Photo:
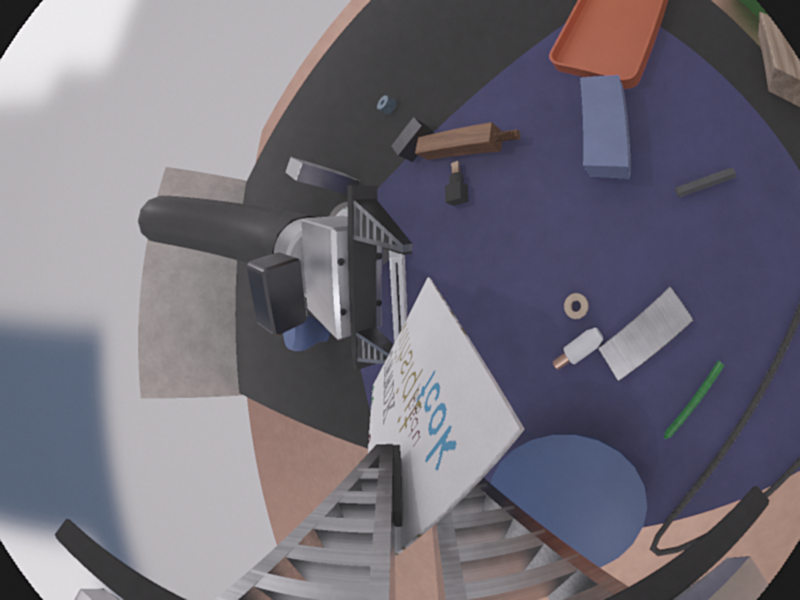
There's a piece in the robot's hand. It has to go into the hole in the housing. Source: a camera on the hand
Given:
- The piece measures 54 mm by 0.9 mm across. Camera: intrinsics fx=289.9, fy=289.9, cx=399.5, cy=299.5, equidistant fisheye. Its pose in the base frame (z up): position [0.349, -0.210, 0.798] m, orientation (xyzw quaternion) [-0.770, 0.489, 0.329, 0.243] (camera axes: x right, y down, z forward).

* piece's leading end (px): (399, 335)
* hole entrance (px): (399, 318)
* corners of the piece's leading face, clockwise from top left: (426, 280), (428, 281), (376, 383), (374, 383)
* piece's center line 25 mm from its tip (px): (402, 365)
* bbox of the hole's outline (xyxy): [395, 264, 403, 366]
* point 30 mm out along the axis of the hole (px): (400, 345)
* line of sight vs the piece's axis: 24°
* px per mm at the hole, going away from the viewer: 1.9
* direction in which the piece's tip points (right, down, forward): [-0.04, -0.28, 0.96]
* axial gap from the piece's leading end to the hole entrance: 21 mm
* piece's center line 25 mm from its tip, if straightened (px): (400, 365)
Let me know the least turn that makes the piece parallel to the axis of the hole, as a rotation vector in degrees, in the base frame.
[-2, 0, -1]
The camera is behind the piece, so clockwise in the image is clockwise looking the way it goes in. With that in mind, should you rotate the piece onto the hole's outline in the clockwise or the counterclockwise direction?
Rotate it in the counterclockwise direction.
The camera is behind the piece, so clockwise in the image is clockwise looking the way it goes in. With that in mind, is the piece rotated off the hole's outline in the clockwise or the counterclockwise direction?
It's rotated off in the clockwise direction.
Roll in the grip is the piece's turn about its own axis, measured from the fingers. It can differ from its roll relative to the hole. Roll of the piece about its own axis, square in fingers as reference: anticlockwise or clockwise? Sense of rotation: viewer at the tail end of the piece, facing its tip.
clockwise
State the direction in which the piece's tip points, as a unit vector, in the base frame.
[-0.01, 0.80, -0.60]
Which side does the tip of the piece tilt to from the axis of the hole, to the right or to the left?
left
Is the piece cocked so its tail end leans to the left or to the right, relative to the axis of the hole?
right
